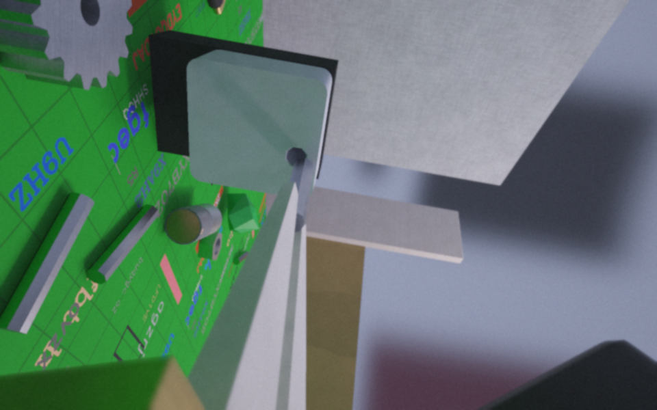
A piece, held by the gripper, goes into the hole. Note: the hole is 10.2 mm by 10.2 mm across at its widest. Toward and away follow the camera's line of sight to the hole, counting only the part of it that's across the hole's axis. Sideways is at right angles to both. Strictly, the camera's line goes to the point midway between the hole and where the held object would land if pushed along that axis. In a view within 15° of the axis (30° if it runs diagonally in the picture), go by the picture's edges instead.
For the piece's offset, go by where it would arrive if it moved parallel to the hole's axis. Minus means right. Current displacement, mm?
-5.3 mm
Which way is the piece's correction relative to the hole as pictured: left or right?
Left
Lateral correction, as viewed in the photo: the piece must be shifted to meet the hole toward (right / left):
Left
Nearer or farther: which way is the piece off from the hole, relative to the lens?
Farther
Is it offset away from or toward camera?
Away
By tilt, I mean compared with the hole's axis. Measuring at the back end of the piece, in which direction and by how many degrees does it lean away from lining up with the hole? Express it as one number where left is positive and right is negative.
-3°
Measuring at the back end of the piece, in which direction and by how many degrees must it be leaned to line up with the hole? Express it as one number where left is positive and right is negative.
+3°
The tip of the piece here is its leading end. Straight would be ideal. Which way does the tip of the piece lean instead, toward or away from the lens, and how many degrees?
Away from the lens, 2°
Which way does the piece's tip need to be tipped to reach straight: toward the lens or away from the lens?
Toward the lens, by 2°.
